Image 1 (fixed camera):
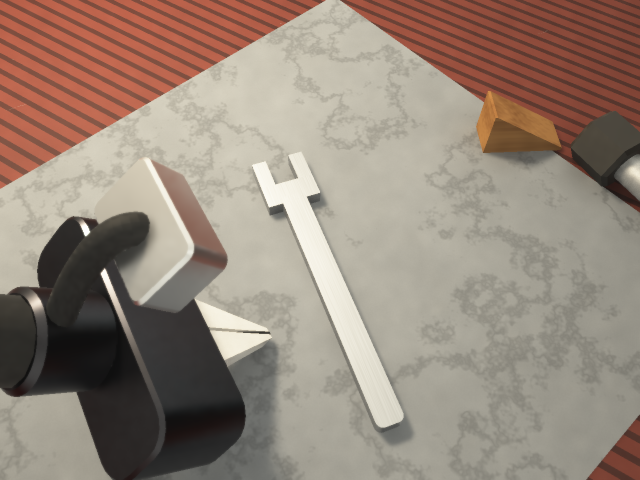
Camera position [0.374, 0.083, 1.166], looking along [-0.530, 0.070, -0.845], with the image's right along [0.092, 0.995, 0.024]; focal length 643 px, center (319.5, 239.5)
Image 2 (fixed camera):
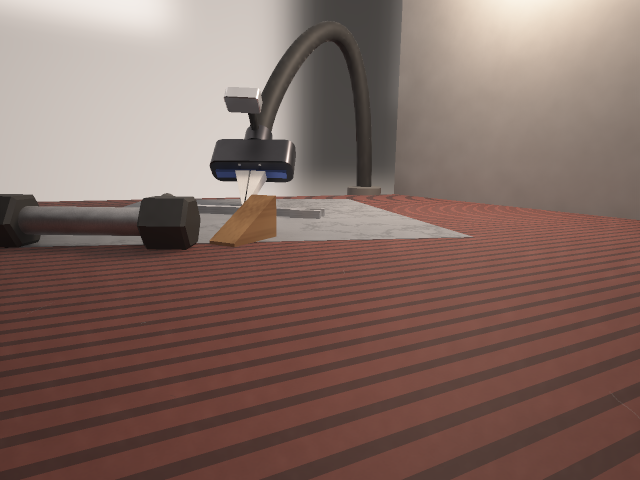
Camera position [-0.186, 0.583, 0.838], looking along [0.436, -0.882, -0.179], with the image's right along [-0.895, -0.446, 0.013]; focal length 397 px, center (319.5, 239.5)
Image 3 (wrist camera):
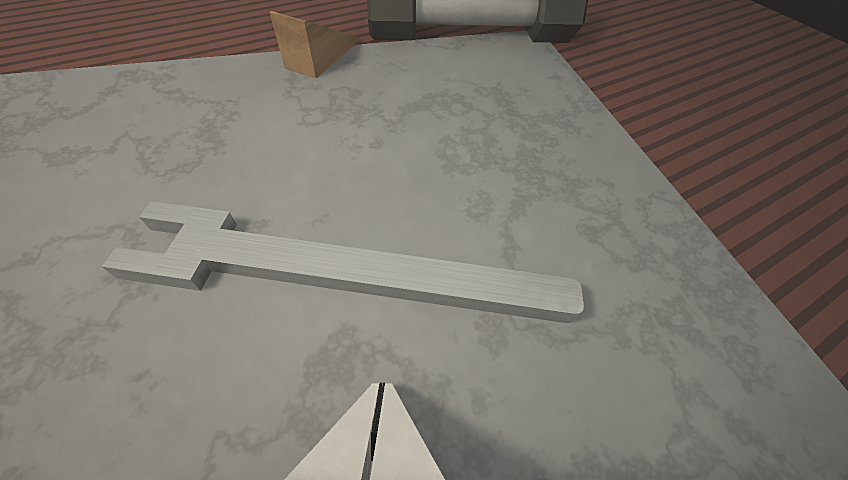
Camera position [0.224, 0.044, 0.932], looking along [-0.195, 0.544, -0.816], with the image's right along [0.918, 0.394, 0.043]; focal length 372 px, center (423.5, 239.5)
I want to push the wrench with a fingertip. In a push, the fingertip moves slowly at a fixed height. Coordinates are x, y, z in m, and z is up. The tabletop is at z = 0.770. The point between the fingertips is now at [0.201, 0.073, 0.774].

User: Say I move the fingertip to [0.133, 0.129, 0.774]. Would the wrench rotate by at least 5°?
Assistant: No.

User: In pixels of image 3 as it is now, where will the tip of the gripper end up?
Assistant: [313, 232]
